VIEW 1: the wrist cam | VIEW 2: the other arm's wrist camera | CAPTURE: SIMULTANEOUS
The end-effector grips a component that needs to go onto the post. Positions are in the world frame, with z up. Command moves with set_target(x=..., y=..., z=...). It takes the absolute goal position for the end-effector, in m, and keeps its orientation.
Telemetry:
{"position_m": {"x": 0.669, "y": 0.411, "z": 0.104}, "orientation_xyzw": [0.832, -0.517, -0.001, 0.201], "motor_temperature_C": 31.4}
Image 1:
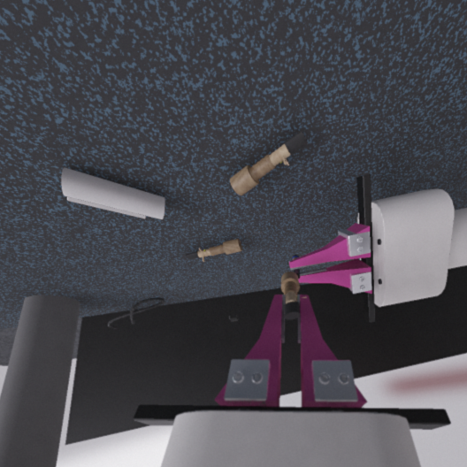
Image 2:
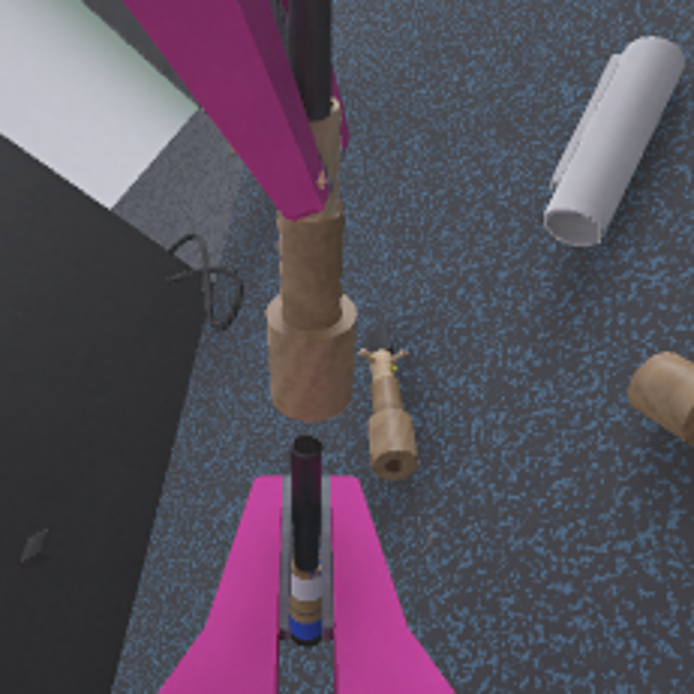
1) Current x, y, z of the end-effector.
{"x": 0.669, "y": 0.411, "z": 0.104}
